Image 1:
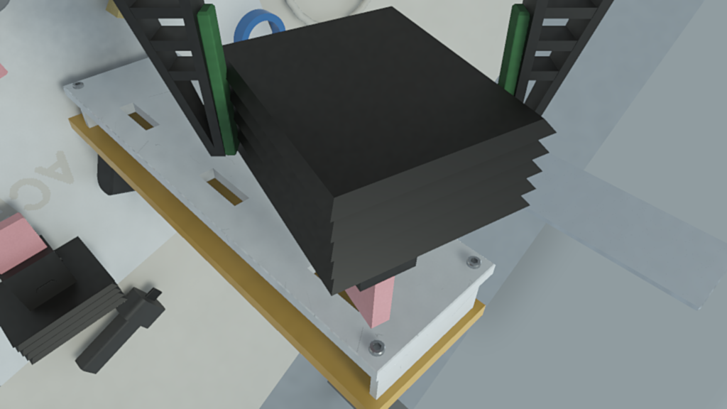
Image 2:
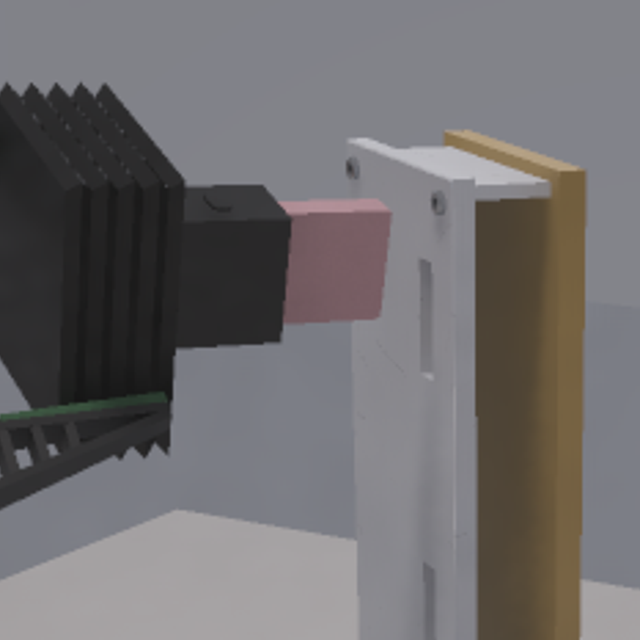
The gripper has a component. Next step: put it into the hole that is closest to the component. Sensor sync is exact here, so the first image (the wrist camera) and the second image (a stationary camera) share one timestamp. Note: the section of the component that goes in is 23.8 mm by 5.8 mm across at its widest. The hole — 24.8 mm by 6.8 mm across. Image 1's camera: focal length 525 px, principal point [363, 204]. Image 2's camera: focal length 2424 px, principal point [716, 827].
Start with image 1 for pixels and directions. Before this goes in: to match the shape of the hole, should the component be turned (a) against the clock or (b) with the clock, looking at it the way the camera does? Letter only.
a
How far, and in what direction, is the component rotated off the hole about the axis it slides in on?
15 degrees clockwise
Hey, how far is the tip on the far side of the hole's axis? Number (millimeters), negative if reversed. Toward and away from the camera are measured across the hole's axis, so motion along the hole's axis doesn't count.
-14
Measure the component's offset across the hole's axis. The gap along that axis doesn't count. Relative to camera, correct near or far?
Far
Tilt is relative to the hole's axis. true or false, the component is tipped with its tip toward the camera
false
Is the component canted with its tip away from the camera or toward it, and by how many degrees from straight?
Tip away from the camera, 2°
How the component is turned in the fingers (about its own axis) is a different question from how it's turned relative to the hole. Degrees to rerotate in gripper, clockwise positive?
+30°
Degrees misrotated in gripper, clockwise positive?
-30°
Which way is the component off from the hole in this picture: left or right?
right
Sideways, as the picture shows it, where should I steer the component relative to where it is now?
Further left
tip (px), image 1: [359, 295]
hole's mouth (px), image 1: [339, 283]
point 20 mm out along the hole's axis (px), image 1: [340, 242]
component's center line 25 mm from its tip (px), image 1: [361, 239]
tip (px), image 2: [381, 259]
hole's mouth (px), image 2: [426, 319]
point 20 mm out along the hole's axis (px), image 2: [337, 325]
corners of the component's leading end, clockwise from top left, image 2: [381, 201], [392, 212], [380, 316], [370, 304]
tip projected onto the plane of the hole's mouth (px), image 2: [435, 256]
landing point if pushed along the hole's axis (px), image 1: [357, 319]
